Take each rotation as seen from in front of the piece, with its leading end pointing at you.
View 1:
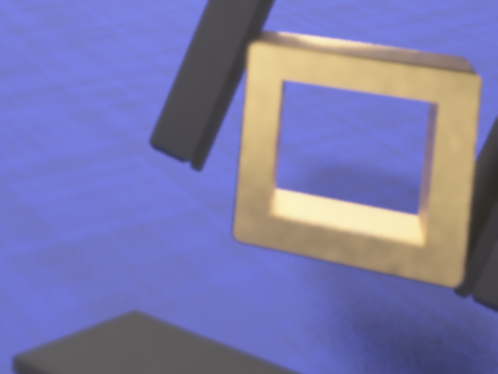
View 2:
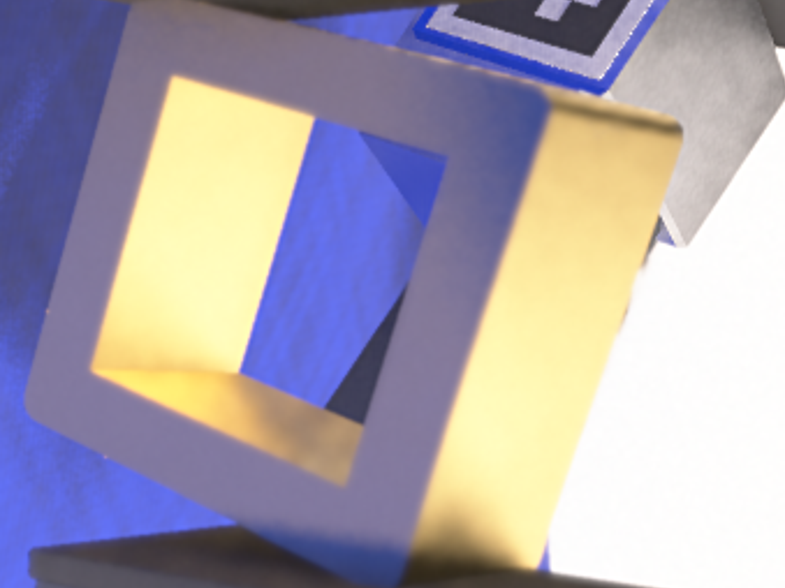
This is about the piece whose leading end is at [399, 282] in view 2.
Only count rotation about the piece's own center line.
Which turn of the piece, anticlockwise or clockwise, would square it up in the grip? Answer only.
clockwise
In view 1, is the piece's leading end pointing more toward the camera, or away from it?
toward
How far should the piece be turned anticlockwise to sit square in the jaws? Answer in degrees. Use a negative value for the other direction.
-16
